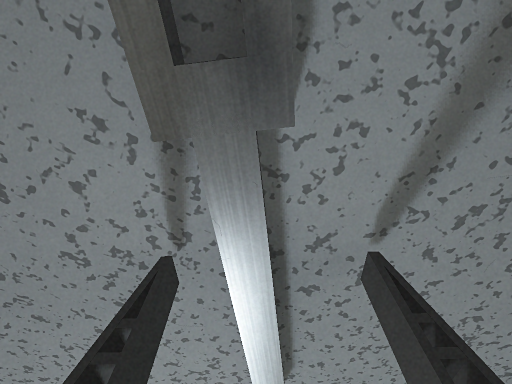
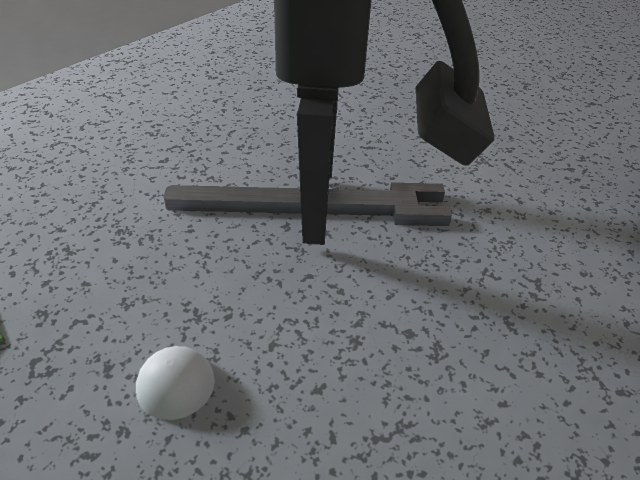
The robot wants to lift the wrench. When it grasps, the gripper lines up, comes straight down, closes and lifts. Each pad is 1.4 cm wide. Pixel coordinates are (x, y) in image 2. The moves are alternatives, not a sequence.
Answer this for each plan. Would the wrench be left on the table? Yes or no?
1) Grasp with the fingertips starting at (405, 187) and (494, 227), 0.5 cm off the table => Yes
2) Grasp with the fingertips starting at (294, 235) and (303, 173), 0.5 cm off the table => No
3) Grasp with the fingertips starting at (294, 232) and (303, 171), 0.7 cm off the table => No
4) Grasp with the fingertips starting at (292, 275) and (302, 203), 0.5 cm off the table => Yes
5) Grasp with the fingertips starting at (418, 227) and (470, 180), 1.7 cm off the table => Yes
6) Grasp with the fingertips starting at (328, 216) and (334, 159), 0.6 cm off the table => No
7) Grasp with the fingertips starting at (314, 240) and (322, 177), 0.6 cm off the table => No
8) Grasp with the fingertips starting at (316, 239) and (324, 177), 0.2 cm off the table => No
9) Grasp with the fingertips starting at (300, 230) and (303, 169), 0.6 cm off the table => No
